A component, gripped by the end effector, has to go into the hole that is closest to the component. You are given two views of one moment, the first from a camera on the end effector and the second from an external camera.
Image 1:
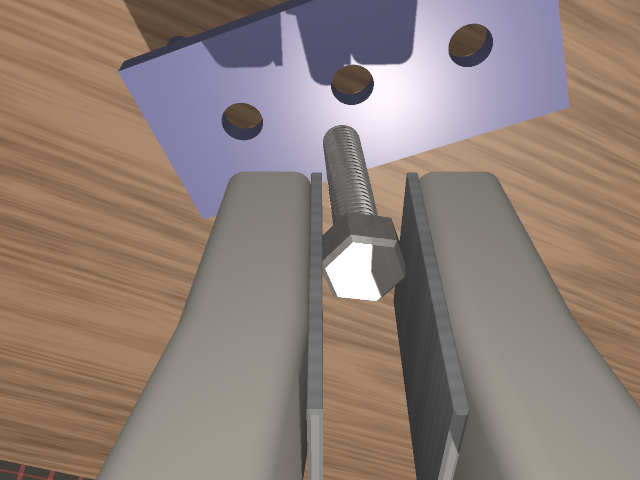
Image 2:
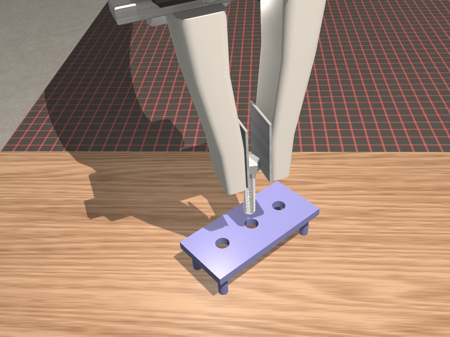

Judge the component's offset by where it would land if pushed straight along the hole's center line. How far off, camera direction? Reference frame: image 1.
2.9 mm too far from the camera.
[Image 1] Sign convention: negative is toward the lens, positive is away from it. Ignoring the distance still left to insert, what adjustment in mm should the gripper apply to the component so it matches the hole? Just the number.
-2.9
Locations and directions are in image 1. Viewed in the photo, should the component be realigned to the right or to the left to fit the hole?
Right
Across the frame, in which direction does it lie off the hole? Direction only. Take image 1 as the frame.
left
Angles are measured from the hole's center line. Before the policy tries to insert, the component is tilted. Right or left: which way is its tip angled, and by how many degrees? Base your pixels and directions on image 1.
Left, 2 degrees
